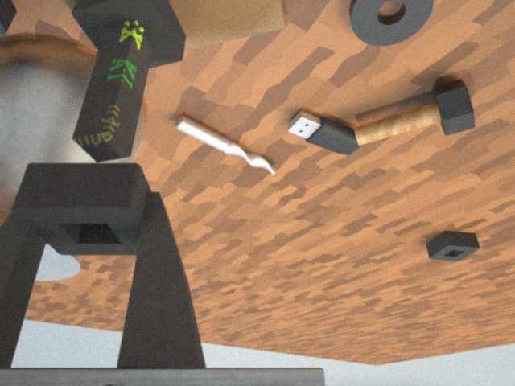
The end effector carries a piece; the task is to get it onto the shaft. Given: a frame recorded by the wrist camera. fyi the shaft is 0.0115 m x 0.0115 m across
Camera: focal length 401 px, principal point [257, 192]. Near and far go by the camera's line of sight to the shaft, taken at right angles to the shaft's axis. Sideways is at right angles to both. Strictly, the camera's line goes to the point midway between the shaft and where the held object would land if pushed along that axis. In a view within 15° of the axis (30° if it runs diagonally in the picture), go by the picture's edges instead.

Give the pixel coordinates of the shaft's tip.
[101, 152]

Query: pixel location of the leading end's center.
[101, 191]

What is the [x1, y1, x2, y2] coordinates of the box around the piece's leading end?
[25, 162, 162, 216]

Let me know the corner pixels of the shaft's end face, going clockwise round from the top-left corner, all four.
[79, 145], [105, 141], [121, 158], [96, 162]

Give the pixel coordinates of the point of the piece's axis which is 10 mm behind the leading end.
[93, 224]

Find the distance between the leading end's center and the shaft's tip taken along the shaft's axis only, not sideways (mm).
11

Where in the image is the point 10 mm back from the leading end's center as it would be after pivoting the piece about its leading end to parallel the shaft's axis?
[93, 224]

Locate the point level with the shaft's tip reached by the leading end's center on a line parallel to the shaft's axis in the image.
[109, 159]

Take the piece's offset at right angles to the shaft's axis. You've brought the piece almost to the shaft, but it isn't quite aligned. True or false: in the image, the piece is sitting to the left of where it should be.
False

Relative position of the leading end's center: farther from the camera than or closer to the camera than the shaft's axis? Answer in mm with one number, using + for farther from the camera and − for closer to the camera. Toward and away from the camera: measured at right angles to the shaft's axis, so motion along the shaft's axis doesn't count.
3

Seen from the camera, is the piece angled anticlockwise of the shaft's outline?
No

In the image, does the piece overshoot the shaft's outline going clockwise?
Yes.

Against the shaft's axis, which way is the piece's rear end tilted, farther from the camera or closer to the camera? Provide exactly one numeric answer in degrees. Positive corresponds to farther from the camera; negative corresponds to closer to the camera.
0

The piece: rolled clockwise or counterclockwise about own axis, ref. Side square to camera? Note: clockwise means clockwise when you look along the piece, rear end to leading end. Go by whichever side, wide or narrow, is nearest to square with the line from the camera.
counterclockwise
